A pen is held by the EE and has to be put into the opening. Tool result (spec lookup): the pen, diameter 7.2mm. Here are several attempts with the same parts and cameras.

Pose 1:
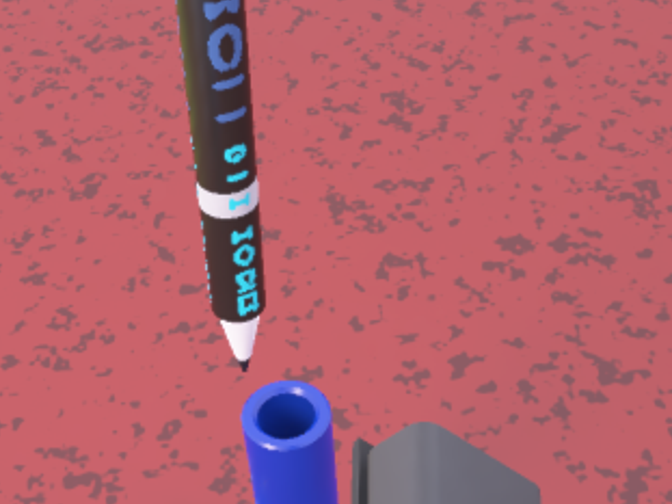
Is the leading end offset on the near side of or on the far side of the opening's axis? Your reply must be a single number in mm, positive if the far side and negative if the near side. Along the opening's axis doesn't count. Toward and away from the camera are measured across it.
-1.8

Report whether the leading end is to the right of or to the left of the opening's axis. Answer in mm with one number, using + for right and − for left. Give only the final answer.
-4.9
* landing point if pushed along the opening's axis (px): (253, 426)
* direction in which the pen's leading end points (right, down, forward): [0.05, 0.69, 0.73]

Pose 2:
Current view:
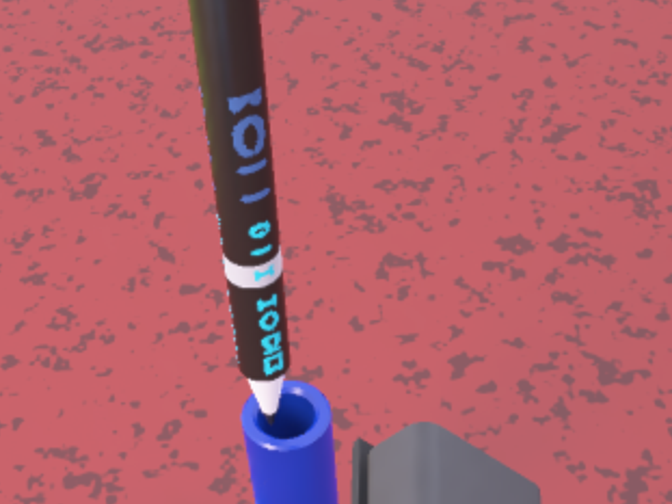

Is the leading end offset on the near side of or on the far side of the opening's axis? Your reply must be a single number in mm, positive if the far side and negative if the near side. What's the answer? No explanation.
-2.9

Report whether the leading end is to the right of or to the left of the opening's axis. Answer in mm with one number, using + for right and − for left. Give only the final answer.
-2.3
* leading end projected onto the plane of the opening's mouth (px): (272, 430)
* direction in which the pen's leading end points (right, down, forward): [0.08, 0.68, 0.73]
